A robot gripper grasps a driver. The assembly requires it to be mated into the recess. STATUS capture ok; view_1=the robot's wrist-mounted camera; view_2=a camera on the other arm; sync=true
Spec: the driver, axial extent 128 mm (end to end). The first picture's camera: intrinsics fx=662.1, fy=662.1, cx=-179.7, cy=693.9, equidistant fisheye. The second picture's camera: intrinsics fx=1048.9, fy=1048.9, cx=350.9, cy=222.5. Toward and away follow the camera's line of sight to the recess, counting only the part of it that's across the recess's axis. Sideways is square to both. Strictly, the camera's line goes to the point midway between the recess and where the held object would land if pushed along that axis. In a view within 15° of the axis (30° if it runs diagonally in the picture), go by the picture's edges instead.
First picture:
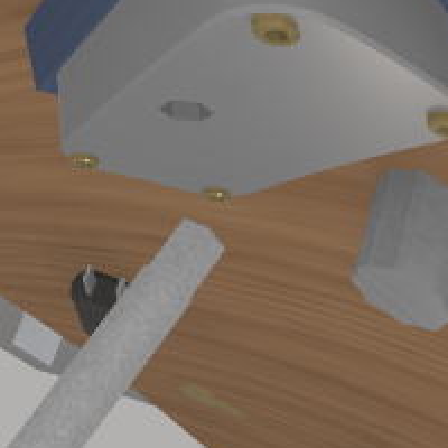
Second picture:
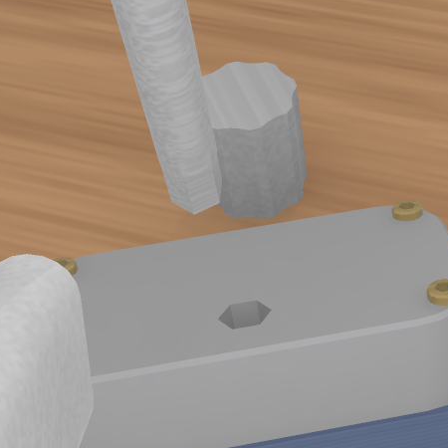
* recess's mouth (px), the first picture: x=186, y=111
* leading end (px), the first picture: x=202, y=236
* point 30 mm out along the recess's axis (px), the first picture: x=191, y=298
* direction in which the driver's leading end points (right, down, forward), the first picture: [0.56, -0.74, -0.37]
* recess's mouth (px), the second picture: x=244, y=314
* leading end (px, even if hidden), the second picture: x=197, y=192
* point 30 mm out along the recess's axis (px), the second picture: x=210, y=130
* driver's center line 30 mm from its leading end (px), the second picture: x=164, y=59
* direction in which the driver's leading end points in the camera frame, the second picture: [0.00, 0.49, 0.87]
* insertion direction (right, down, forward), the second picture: [0.11, 0.88, 0.46]
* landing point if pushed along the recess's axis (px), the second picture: x=222, y=319
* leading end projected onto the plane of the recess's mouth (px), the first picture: x=196, y=103

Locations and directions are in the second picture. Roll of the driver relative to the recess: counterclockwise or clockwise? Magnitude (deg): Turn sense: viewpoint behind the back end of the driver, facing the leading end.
counterclockwise, 18°

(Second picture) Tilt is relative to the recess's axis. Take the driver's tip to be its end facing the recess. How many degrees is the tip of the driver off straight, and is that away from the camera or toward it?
34°, away from the camera

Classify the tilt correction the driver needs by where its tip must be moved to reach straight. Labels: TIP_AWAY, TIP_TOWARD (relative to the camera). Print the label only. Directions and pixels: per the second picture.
TIP_TOWARD

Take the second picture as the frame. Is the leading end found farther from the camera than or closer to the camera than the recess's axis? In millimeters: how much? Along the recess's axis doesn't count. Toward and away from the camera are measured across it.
closer, 0.1 mm

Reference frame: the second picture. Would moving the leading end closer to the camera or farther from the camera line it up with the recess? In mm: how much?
farther, 0.1 mm

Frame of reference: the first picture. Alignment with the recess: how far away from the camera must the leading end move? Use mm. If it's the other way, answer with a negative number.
+3.0
